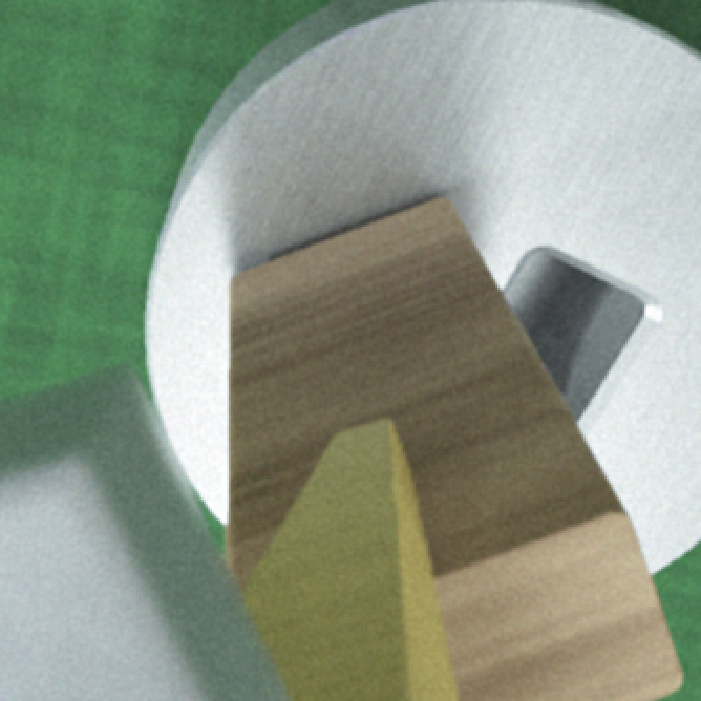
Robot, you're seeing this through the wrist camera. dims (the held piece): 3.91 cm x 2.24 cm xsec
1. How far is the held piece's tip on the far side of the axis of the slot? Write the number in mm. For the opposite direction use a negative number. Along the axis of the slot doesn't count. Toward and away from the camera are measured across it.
-27

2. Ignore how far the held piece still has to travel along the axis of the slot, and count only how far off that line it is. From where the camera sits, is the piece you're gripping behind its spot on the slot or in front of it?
In front

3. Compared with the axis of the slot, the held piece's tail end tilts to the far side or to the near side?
Far side

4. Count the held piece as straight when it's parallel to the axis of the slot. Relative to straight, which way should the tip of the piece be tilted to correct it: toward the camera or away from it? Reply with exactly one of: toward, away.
away

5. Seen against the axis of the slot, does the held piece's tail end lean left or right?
Right

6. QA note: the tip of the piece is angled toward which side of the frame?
Left

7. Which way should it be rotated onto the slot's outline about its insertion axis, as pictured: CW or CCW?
CCW

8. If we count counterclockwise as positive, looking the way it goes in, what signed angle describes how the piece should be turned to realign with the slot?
43°
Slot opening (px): (538, 377)
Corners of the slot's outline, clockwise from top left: (536, 250), (656, 307), (539, 495), (423, 445)
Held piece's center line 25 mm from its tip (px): (379, 367)
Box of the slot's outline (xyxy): [423, 250, 656, 495]
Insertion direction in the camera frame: [-0.06, -0.28, 0.96]
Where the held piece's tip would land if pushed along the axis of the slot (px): (358, 288)
